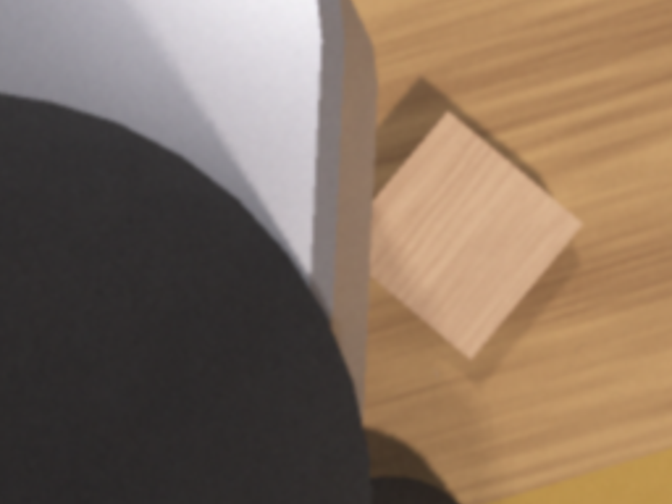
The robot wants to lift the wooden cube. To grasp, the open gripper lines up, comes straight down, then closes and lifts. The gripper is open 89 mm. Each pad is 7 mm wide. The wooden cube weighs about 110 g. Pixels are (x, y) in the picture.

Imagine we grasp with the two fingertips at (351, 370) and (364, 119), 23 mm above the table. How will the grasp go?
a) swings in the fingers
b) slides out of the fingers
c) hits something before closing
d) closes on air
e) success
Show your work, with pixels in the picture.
Way in: clear.
The fingers overlap it by 34 mm from their tips.
They meet a corner or a slope.
That's too steep for friction to hold.
Answer: b
